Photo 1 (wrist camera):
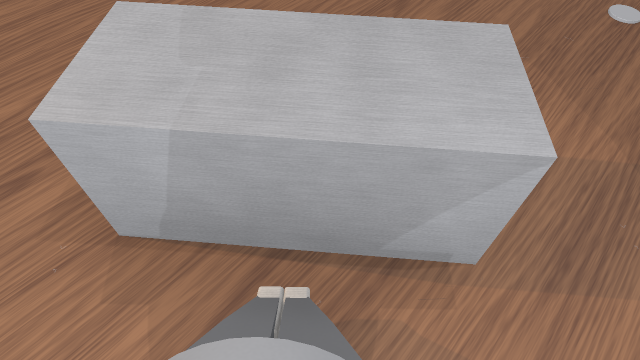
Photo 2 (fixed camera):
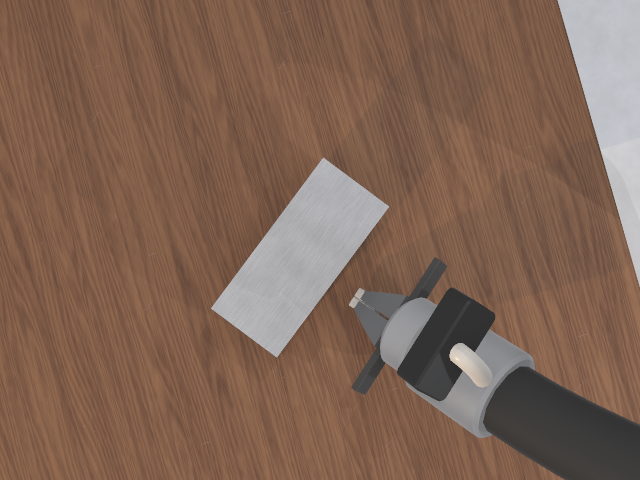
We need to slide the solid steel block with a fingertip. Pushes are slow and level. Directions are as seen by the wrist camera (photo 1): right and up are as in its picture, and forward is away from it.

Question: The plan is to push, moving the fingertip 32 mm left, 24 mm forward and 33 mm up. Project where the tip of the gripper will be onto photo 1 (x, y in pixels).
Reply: (209, 199)

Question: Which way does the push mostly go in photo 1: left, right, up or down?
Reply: up

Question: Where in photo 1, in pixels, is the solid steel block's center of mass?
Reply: (301, 136)

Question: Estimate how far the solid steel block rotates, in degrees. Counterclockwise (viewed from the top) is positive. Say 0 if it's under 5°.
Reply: -13

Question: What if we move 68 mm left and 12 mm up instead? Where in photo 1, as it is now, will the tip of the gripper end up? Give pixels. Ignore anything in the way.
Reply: (78, 266)
